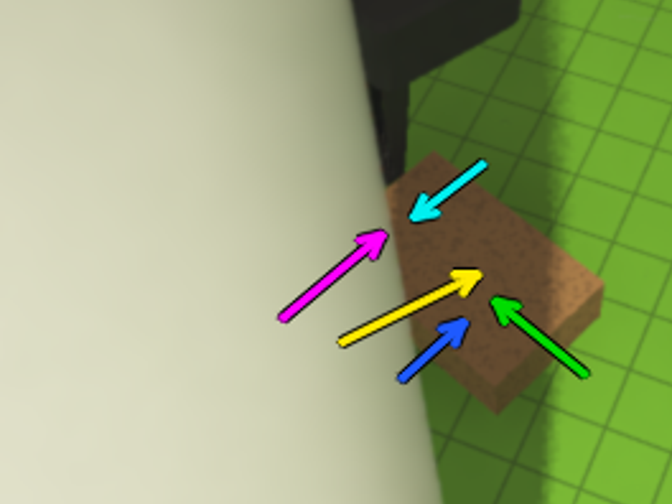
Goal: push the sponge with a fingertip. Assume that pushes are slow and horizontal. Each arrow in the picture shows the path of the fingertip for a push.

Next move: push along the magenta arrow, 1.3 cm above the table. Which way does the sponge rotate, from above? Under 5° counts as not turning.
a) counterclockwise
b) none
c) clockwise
c
